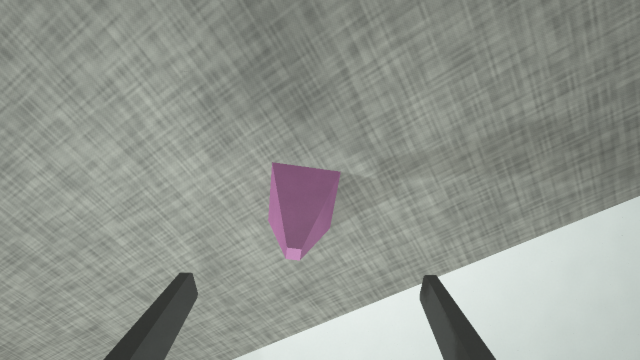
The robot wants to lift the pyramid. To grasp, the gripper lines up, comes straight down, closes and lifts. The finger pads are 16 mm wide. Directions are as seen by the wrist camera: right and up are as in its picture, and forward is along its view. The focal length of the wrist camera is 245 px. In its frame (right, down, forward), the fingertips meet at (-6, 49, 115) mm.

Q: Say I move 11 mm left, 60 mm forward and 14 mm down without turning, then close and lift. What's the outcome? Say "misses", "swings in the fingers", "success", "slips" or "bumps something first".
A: misses

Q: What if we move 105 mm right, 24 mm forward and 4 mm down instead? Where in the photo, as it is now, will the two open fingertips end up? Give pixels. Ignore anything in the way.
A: (401, 273) and (590, 275)

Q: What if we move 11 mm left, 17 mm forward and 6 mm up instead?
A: (191, 258) and (387, 260)

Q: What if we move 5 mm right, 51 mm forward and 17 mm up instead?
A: (240, 227) and (397, 228)

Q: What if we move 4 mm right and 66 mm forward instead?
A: (246, 245) and (389, 247)

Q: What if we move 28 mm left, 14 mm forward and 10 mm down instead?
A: (155, 290) and (356, 293)

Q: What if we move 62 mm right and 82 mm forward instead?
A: (324, 240) and (456, 241)

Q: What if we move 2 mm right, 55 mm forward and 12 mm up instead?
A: (238, 231) and (391, 233)

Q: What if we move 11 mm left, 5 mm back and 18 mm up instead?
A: (165, 247) and (401, 249)
